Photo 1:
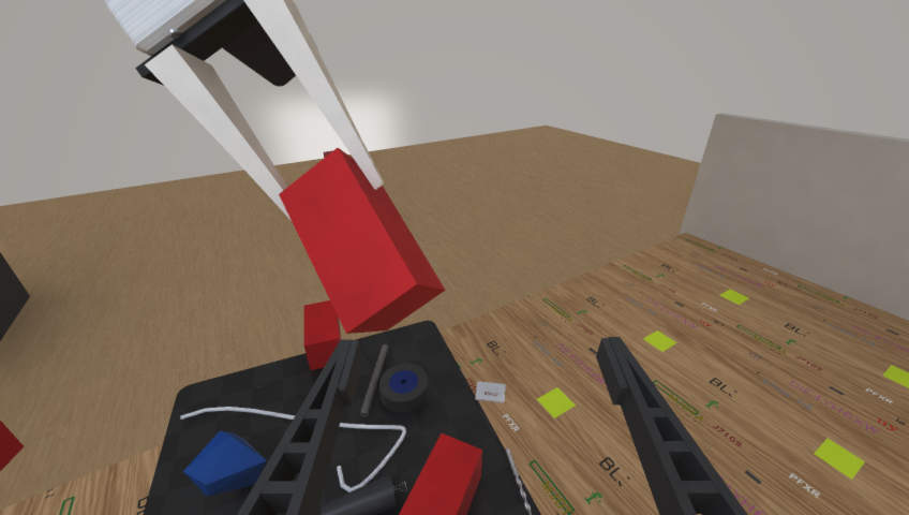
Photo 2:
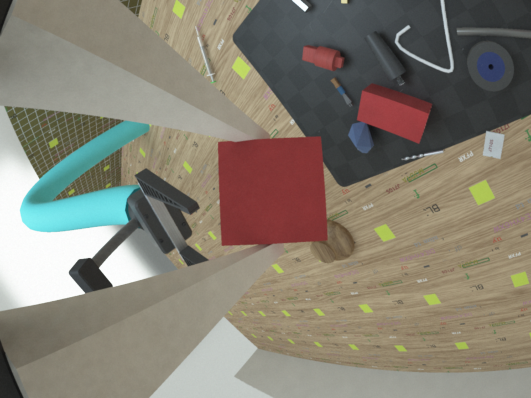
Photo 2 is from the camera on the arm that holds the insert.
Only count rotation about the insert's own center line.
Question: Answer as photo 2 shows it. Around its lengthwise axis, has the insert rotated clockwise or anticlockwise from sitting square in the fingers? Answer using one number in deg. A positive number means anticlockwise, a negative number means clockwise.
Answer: -4

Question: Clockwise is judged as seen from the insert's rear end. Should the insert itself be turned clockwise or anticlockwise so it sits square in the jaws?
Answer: Anticlockwise

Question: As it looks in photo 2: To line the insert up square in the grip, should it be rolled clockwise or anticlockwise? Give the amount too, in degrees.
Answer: 4 degrees anticlockwise
